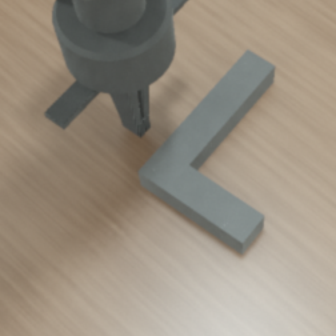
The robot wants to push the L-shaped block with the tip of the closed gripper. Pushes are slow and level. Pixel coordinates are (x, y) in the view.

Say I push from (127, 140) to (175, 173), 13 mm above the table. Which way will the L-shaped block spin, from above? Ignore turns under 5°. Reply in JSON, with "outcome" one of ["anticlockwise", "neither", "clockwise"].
{"outcome": "anticlockwise"}
